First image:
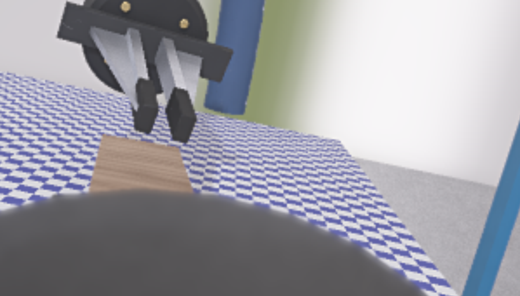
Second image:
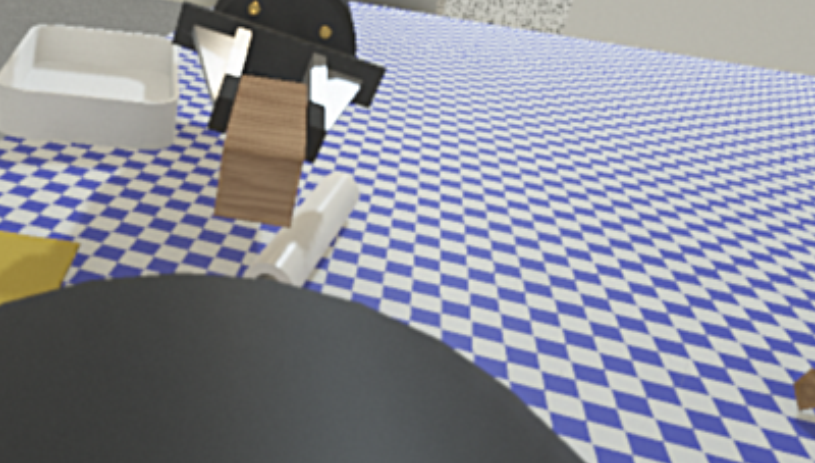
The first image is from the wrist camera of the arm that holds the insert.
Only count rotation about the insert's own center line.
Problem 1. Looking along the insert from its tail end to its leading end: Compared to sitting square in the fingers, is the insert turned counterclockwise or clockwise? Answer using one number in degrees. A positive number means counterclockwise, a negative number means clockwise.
-10.2
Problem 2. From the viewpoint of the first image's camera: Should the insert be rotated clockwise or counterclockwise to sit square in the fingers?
counterclockwise
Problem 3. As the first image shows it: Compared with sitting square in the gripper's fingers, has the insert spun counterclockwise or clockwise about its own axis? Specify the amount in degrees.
clockwise, 10.2°
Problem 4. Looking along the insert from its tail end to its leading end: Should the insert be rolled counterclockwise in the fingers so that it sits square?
yes
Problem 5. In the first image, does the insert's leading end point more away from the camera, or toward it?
away
